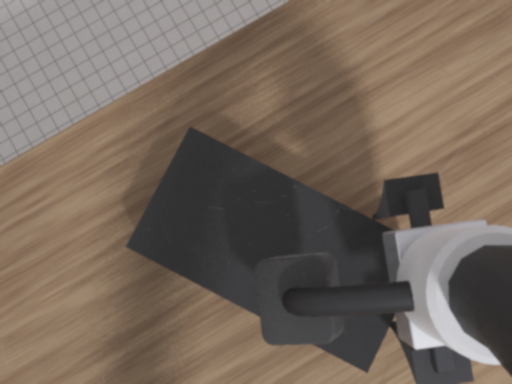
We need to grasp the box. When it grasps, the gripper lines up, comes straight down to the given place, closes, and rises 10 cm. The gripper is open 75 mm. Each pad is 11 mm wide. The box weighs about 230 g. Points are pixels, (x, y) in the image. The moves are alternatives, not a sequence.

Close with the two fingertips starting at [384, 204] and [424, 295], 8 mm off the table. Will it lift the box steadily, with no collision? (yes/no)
no

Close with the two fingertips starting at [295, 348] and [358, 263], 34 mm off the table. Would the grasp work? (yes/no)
no
